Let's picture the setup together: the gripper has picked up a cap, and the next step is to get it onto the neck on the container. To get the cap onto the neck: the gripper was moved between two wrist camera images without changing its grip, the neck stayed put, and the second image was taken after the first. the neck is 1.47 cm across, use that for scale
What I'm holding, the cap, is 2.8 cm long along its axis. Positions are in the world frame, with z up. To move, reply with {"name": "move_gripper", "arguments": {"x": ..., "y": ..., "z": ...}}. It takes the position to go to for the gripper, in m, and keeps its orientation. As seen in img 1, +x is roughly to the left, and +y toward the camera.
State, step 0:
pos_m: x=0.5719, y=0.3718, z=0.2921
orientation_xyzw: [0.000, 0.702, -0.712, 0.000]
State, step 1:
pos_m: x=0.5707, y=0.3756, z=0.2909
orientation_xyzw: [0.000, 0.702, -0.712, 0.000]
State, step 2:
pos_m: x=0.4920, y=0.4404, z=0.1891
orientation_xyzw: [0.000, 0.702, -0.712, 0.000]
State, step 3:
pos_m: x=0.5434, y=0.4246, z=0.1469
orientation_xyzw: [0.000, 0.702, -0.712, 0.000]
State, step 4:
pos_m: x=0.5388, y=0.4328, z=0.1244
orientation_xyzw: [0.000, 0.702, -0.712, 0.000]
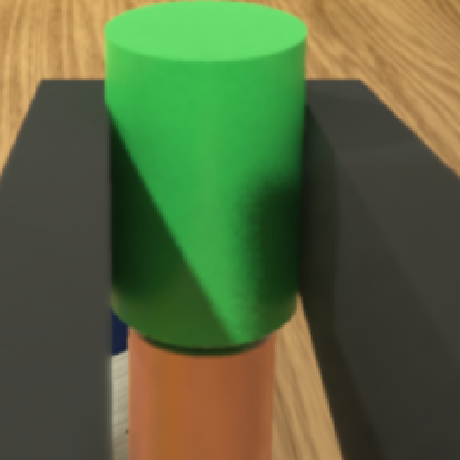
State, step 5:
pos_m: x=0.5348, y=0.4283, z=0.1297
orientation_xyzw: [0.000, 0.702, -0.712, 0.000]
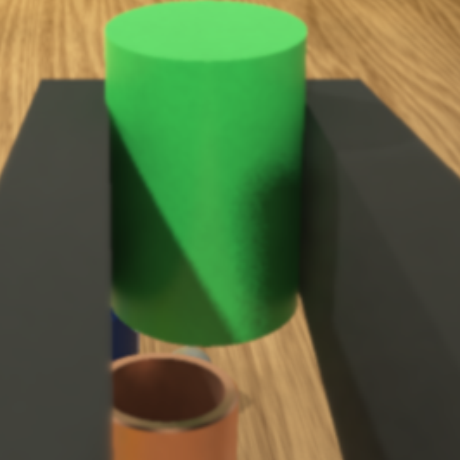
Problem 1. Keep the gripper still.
{"name": "move_gripper", "arguments": {"x": 0.5348, "y": 0.4283, "z": 0.1297}}
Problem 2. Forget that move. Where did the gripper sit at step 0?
x=0.5719, y=0.3718, z=0.2921
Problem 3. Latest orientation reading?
[0.000, 0.702, -0.712, 0.000]
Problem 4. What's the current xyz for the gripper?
x=0.5348, y=0.4283, z=0.1297
